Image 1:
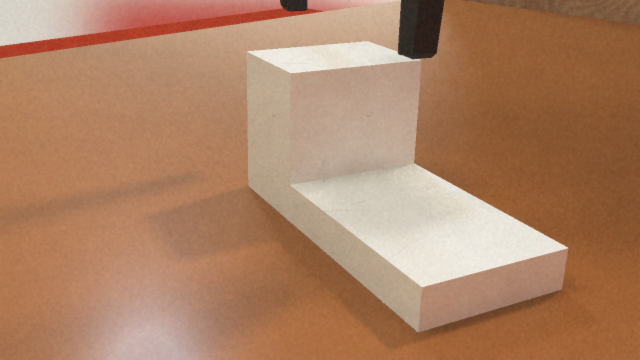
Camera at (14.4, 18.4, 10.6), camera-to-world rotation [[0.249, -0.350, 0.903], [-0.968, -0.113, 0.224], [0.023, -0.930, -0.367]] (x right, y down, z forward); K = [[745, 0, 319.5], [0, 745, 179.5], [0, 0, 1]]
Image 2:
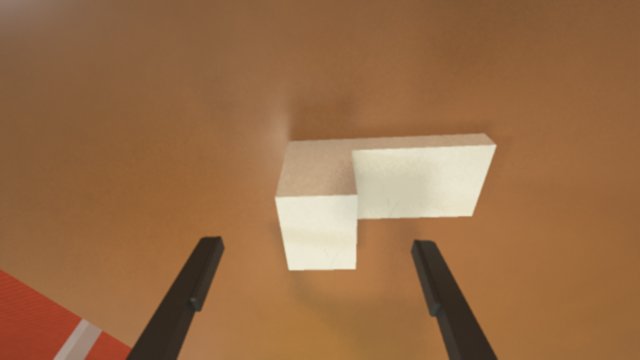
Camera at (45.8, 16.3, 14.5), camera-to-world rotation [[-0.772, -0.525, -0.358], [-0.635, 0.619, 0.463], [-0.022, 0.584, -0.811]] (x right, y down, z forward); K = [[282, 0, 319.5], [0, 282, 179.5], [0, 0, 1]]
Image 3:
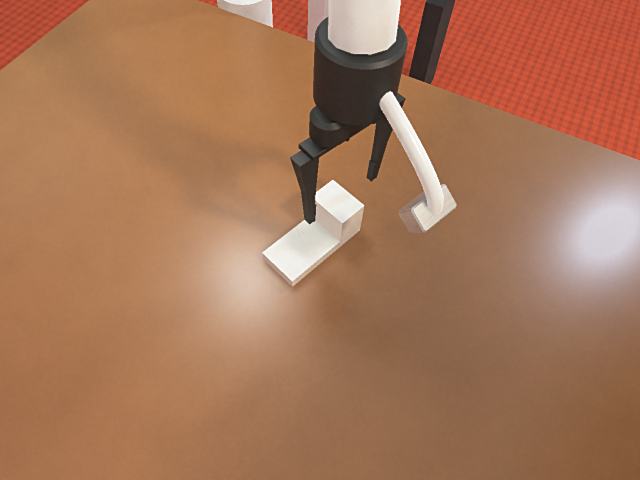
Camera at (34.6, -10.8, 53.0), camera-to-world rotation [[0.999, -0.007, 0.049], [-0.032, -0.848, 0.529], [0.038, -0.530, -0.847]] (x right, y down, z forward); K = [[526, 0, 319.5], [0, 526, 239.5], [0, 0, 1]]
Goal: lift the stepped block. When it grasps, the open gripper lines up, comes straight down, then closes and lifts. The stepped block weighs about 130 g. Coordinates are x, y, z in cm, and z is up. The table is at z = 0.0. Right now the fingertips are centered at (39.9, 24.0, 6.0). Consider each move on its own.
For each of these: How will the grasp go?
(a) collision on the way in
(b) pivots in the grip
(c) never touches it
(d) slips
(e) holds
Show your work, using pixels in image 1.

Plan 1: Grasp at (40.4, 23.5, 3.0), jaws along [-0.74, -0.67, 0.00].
Open fingertips: (307, 83) and (425, 143)
Their height above the table: 3.0 cm
Way in: clear.
The fingers overlap it by 2.1 cm from their tips.
Width at the pads: 3.4 cm
Once gripped, the pads press on it head-on.
Weight: about 130 g
Center of mass: (358, 160), 2.3 cm horizontally from the middle of where it's gripped
The pads can hold that.
Answer: e

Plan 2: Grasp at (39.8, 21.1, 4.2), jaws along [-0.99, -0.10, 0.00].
Open fingertips: (421, 121) and (426, 60)
Their height above the table: 4.2 cm
Way in: clear.
The fingers overlap it by 0.9 cm from their tips.
They meet a corner or a slope.
That's too steep for friction to hold.
Answer: d
